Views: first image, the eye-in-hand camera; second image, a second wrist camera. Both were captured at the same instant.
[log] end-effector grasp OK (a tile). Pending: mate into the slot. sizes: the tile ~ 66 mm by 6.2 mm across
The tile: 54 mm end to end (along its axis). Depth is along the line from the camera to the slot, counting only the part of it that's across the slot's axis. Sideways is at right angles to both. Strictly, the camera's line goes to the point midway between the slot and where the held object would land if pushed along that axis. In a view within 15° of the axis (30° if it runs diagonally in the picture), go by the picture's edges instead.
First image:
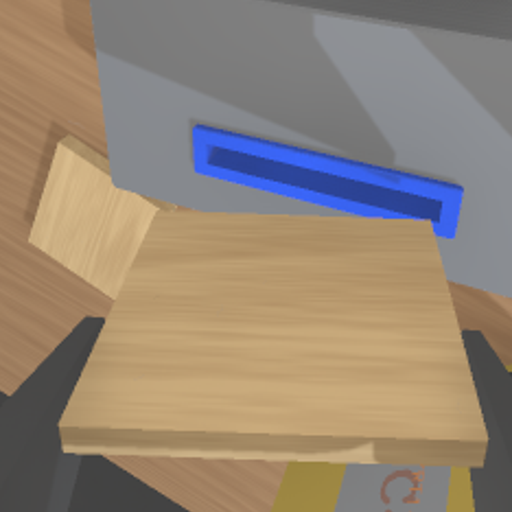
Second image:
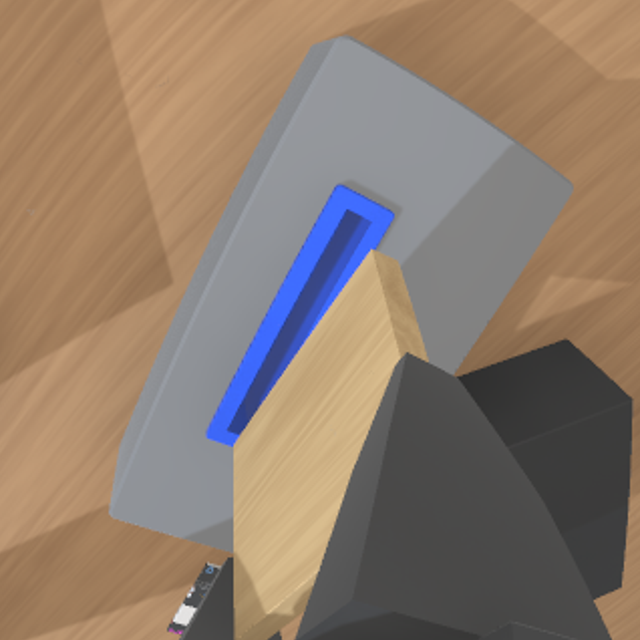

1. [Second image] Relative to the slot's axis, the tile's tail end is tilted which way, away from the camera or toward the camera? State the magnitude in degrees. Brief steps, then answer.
Leading end at [304, 363]
30 mm back along its center line: [314, 471]
If it were straight, that would be at [329, 435]
The difference has a component of 33.6 px away from the camera
At about 4.27 px/mm, that's 33.6 / 4.27 = 7.9 mm
Its tail end leans asin(7.9 / 30) = 15° that way, so its leading end points toward the camera
=> 15° away
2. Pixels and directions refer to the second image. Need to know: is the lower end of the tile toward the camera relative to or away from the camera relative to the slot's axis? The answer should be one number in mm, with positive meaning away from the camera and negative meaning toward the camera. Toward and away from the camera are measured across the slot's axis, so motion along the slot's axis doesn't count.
0.1
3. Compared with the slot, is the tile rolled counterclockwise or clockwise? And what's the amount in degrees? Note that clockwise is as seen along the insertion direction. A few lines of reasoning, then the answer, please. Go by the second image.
Across its leading end, its midline runs from [292, 359] to [316, 367]
Matched to the slot, that would run from [292, 358] to [316, 367]
So it's rolled about 2° counterclockwise
=> 2° counterclockwise
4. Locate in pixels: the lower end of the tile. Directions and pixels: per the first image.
[293, 225]
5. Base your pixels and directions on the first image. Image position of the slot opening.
[316, 181]
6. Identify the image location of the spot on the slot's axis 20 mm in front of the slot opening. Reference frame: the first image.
[290, 230]
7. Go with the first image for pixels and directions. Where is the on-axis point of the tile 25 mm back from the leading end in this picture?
[286, 304]
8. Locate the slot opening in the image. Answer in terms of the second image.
[294, 331]
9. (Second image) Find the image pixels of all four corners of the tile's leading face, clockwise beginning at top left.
[371, 248], [397, 260], [255, 450], [233, 444]
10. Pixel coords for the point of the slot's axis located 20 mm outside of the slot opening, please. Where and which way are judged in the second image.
[306, 366]
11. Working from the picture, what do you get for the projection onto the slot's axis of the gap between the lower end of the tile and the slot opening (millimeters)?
18.1
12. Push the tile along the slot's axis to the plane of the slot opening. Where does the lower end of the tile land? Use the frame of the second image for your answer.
[293, 331]
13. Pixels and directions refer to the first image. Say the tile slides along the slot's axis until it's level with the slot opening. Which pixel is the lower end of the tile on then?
[317, 181]
